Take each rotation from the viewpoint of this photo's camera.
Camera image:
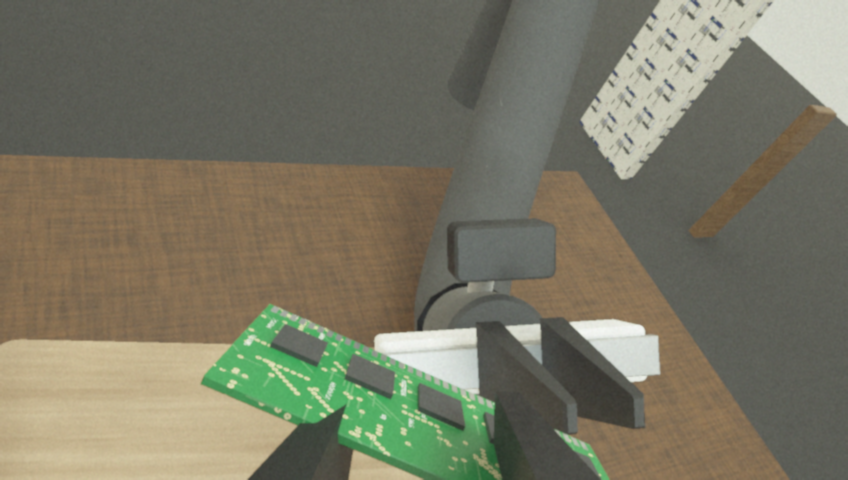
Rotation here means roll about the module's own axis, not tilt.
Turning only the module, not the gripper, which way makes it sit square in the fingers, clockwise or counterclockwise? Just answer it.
Counterclockwise
